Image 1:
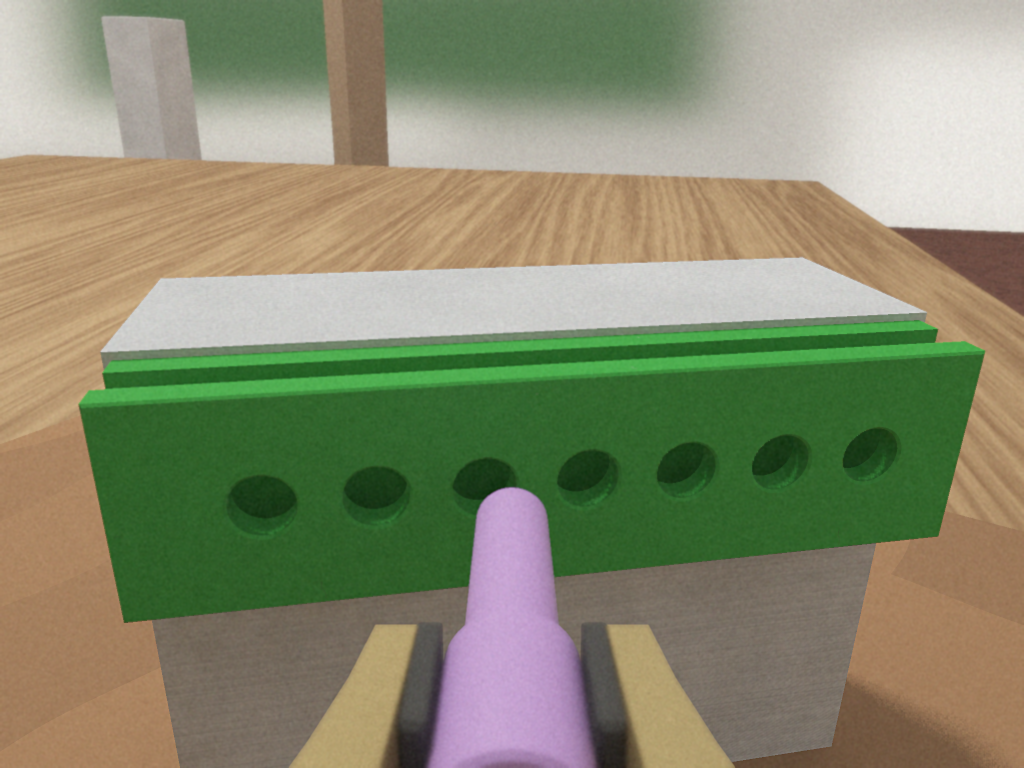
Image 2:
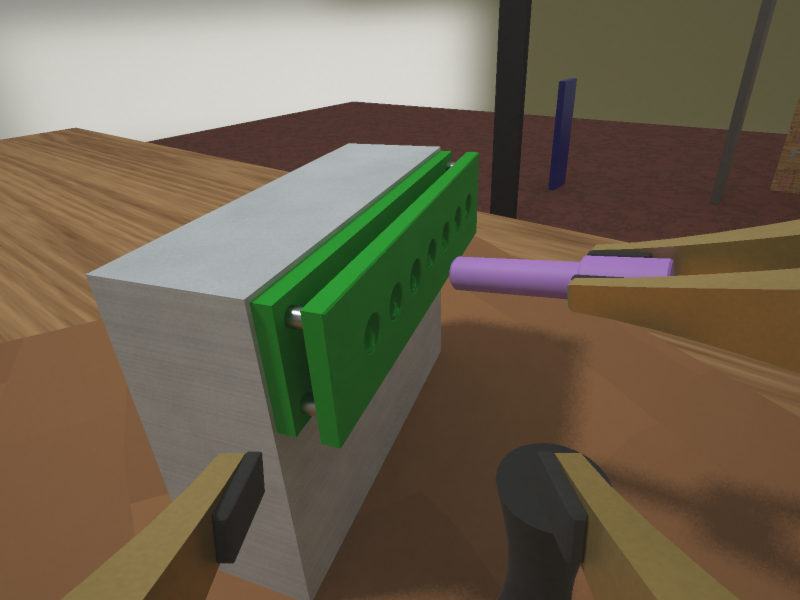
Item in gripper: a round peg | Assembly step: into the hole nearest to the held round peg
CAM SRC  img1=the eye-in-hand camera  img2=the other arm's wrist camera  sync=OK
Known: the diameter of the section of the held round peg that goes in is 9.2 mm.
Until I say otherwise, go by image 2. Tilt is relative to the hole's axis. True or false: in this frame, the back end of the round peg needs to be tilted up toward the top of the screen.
False

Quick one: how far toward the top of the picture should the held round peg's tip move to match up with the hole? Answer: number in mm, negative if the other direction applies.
-2

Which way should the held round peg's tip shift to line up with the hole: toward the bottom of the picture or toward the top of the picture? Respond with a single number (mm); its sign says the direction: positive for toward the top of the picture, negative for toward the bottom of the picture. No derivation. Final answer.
-2

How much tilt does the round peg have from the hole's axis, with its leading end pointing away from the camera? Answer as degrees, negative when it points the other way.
14

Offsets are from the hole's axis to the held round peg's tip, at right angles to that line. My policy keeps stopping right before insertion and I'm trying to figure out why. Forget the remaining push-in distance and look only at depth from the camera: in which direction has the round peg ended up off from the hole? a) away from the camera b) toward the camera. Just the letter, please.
a

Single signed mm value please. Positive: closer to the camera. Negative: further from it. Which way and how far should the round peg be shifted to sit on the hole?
1
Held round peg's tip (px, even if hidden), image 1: (512, 518)
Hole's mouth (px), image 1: (485, 488)
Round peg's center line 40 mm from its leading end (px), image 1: (512, 710)
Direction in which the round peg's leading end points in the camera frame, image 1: [0.00, -0.23, 0.97]
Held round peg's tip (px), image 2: (455, 273)
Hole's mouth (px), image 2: (416, 276)
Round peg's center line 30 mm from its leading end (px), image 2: (565, 280)
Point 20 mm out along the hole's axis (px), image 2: (486, 285)
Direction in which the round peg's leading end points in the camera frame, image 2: [-0.84, -0.09, 0.54]
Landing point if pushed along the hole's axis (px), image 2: (418, 268)
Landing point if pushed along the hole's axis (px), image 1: (497, 478)

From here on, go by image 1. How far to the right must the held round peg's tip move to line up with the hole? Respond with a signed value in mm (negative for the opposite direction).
-2

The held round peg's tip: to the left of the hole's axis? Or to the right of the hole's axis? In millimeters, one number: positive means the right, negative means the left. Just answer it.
2

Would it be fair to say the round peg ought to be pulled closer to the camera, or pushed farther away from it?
pushed
